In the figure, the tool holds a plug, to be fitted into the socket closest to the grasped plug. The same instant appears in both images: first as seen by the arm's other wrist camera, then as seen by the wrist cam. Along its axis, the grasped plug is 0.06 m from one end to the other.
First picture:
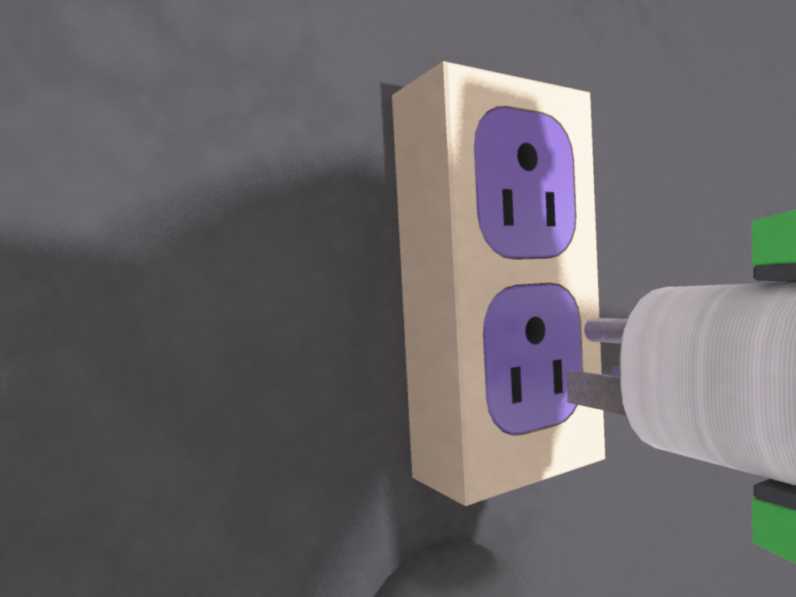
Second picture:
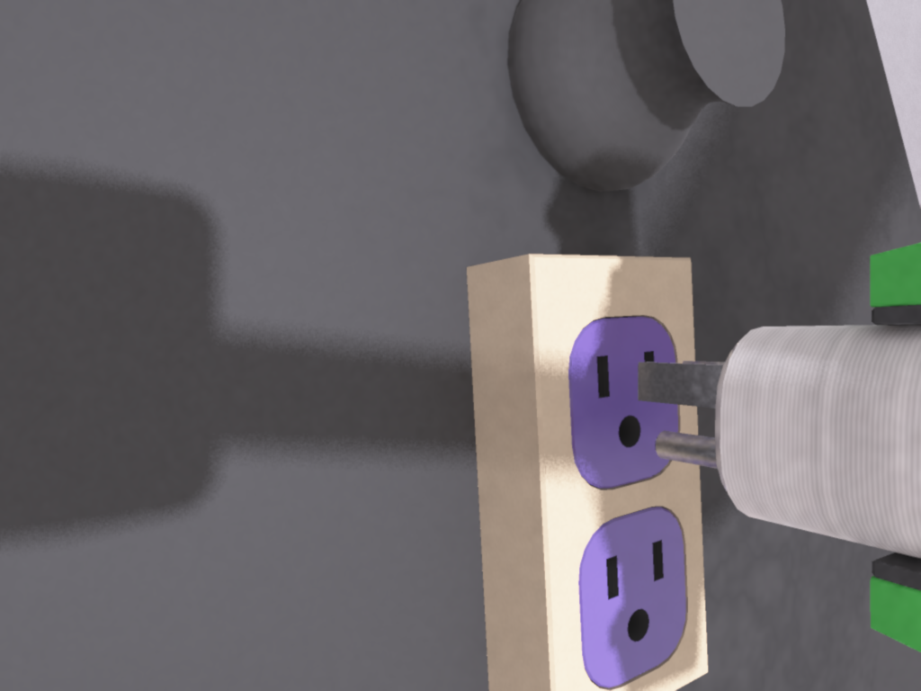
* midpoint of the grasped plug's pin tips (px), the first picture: (591, 358)
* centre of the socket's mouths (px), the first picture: (536, 357)
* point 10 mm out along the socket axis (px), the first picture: (574, 362)
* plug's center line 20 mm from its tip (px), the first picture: (685, 368)
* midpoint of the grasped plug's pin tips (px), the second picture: (661, 409)
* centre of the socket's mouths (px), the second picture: (628, 400)
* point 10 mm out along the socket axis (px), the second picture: (672, 404)
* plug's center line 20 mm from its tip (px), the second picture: (783, 423)
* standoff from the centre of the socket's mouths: 10.9 mm
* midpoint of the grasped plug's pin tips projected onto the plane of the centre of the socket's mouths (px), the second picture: (613, 404)
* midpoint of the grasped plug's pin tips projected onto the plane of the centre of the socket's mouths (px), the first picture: (549, 353)
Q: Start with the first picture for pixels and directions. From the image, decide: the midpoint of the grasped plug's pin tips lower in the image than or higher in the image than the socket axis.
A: higher
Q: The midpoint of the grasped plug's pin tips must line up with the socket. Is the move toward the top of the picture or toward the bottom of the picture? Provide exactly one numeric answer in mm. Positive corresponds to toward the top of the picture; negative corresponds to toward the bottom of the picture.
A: -1.1
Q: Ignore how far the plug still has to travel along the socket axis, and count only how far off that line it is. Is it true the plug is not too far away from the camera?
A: No
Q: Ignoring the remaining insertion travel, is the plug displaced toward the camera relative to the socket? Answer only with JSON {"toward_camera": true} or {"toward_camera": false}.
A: {"toward_camera": false}
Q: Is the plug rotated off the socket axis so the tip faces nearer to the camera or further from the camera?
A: further
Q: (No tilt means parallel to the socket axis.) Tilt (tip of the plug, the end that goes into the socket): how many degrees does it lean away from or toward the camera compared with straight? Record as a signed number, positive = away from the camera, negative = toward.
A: 4°
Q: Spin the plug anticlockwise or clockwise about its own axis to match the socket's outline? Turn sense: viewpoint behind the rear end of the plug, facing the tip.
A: anticlockwise
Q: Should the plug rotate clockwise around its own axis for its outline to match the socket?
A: no
